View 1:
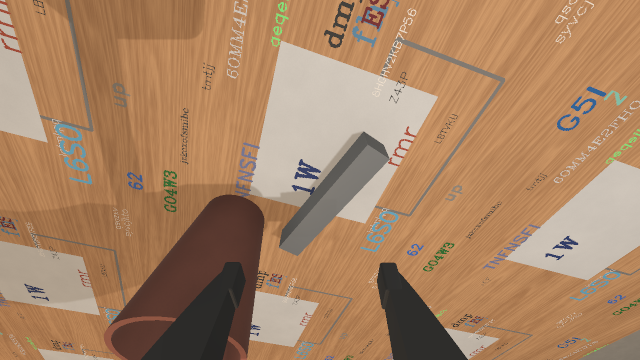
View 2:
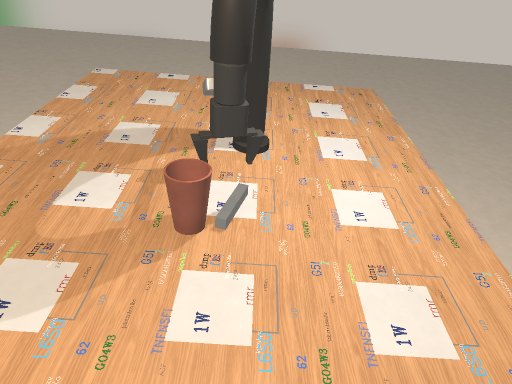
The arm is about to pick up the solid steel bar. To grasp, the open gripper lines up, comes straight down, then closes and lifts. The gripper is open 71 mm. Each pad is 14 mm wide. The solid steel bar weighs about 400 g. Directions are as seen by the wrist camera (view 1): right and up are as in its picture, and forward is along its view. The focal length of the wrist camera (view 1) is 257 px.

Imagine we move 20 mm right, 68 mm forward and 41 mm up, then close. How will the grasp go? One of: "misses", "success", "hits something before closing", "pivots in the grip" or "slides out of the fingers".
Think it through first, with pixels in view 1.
Open fingertips: (294, 189) and (384, 189)
Their height above the table: 9 mm
Way in: clear.
The fingers overlap it by 13 mm from their tips.
Width at the pads: 33 mm
Once gripped, the pads press on it about 5° from head-on.
Weight: about 400 g
Center of mass: (327, 200), 12 mm horizontally from the middle of where it's gripped
The pads can hold that.
Answer: success

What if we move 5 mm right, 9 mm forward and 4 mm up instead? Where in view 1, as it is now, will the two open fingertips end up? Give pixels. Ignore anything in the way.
(256, 259) and (382, 260)

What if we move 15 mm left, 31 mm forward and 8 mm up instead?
(235, 242) and (344, 243)

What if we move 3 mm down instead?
(243, 278) and (378, 278)

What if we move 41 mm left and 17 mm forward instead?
(183, 261) and (302, 261)
